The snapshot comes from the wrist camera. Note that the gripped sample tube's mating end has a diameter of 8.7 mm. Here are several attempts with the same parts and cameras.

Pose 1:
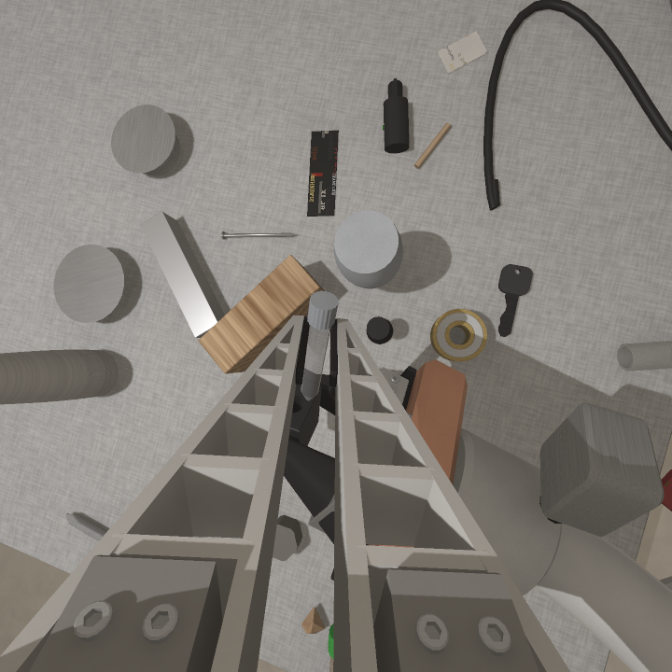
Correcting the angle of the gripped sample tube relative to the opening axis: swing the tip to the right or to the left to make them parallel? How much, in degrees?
Right, 4 degrees
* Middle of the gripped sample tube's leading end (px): (308, 398)
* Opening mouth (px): (293, 403)
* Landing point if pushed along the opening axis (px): (308, 404)
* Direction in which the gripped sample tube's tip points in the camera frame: [-0.14, 0.68, 0.72]

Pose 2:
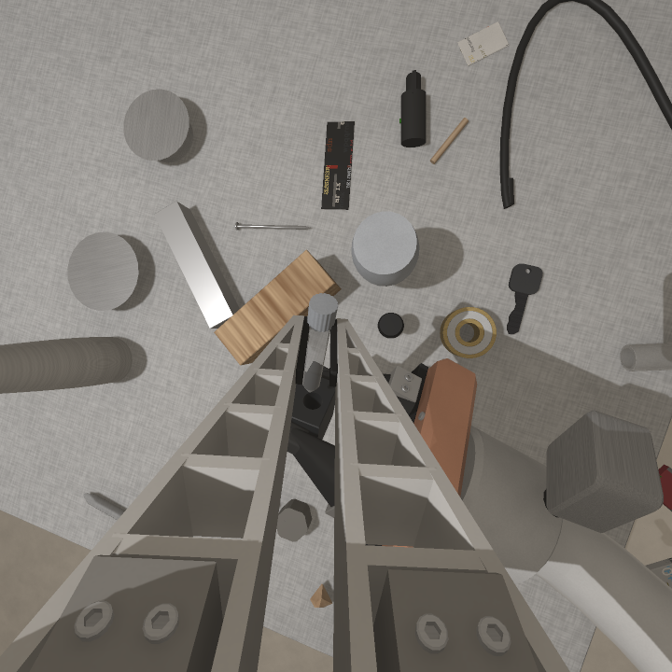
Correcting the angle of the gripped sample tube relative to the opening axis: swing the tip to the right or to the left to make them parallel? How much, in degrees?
Right, 2 degrees
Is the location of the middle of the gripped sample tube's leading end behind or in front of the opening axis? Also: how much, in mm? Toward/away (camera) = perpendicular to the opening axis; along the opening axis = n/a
In front, 0.2 mm
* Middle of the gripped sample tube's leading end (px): (309, 390)
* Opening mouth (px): (312, 400)
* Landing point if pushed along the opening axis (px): (309, 400)
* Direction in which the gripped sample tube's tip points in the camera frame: [-0.13, 0.60, 0.79]

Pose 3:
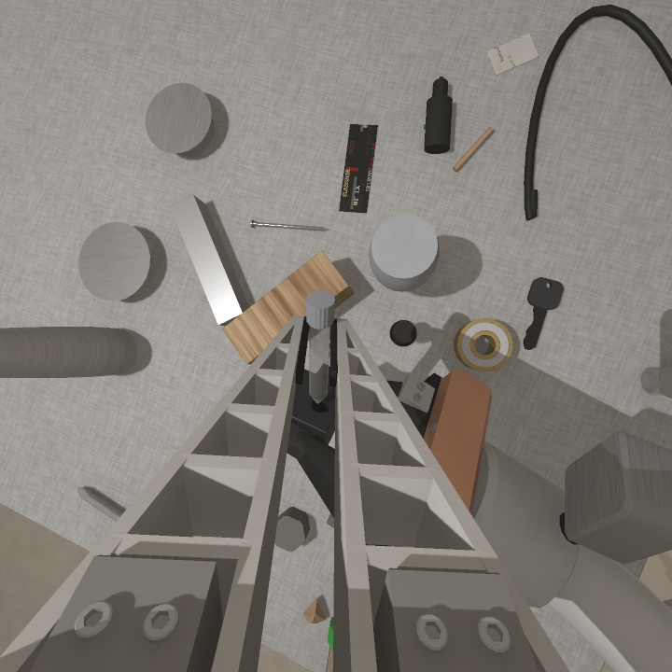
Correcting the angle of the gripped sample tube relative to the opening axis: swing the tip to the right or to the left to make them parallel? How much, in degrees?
Left, 5 degrees
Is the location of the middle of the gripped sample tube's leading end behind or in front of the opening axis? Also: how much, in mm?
In front, 1.5 mm
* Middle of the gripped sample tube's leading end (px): (318, 401)
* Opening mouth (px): (320, 404)
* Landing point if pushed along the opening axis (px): (317, 406)
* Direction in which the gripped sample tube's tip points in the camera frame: [-0.05, 0.70, 0.71]

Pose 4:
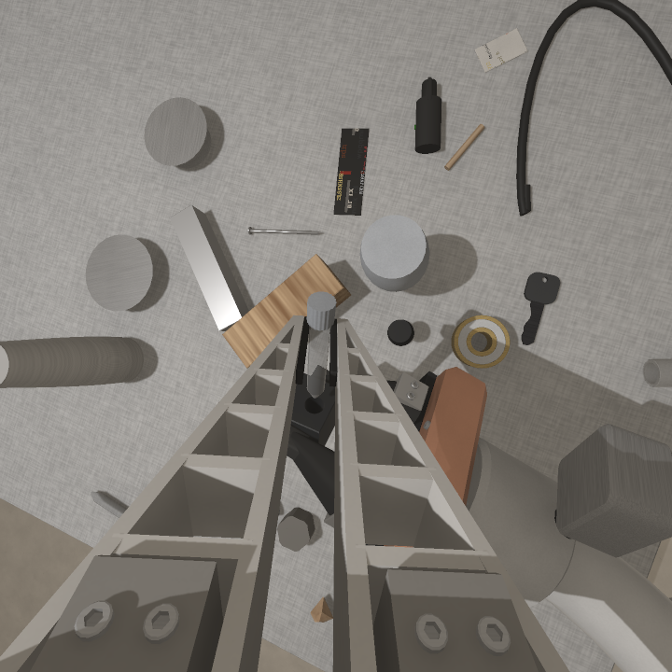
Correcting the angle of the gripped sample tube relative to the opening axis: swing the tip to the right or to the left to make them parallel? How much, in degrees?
0 degrees
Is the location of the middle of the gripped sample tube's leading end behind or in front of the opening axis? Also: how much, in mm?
0.0 mm
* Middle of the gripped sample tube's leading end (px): (315, 396)
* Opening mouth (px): (314, 404)
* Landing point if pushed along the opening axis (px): (314, 404)
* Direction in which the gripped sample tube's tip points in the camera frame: [-0.08, 0.66, 0.75]

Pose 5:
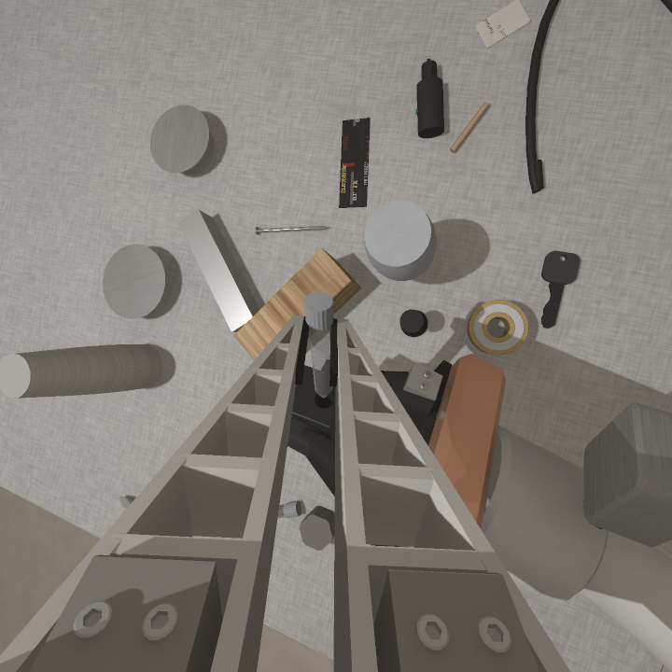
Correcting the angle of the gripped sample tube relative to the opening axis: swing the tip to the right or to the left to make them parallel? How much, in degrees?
0 degrees
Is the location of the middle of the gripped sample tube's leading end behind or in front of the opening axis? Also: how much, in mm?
0.0 mm
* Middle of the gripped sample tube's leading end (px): (323, 396)
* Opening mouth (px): (324, 399)
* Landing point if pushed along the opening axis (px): (324, 399)
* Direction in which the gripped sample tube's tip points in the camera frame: [0.01, 0.66, 0.76]

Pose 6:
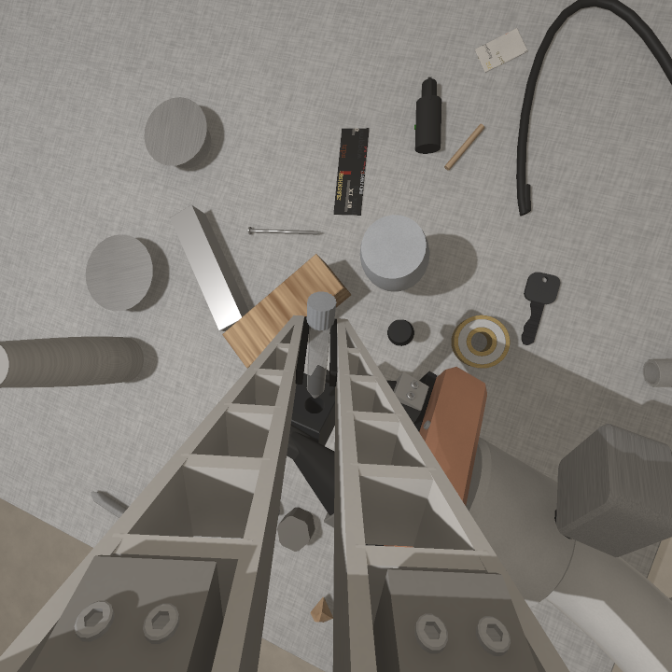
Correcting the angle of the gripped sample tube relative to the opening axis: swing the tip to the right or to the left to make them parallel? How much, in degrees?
0 degrees
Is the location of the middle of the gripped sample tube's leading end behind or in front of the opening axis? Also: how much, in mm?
0.0 mm
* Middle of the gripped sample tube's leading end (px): (315, 396)
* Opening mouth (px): (314, 404)
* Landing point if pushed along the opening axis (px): (314, 404)
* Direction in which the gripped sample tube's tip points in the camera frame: [-0.08, 0.66, 0.75]

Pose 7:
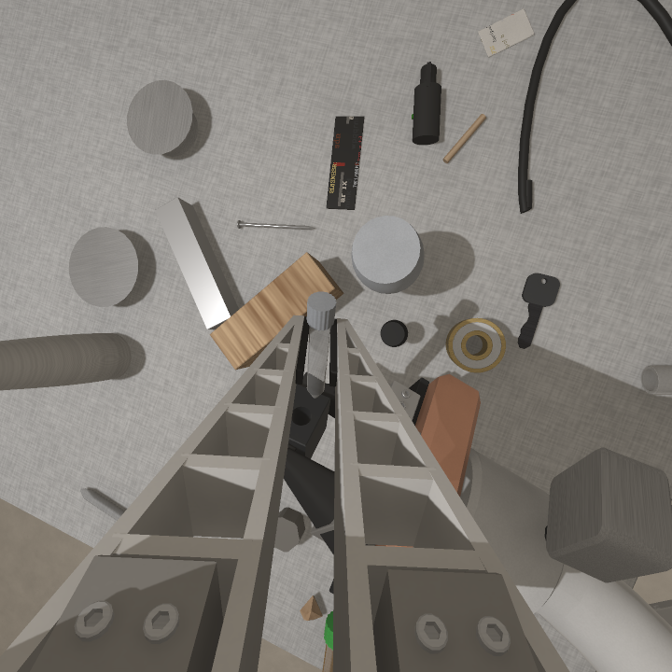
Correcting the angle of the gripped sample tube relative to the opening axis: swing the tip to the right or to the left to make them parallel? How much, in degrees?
0 degrees
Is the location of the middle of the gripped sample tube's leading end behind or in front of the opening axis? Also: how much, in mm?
Behind, 8.0 mm
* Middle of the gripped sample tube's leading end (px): (315, 396)
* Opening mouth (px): (301, 415)
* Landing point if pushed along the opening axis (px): (314, 402)
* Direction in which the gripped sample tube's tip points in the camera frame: [-0.08, 0.66, 0.75]

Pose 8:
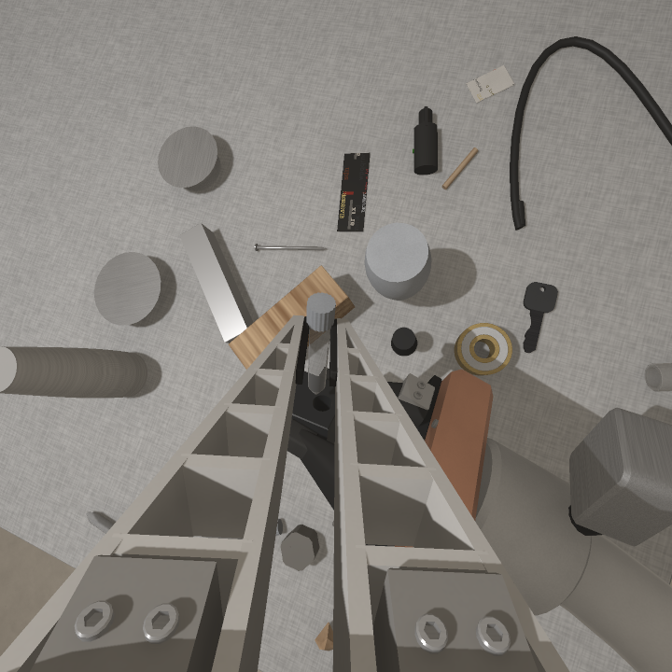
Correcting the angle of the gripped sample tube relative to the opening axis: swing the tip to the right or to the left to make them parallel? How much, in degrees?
0 degrees
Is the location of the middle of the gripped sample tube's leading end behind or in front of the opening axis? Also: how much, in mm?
Behind, 0.5 mm
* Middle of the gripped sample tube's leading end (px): (316, 392)
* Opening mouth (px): (322, 403)
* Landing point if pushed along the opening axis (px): (315, 401)
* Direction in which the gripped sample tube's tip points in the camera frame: [-0.07, 0.62, 0.78]
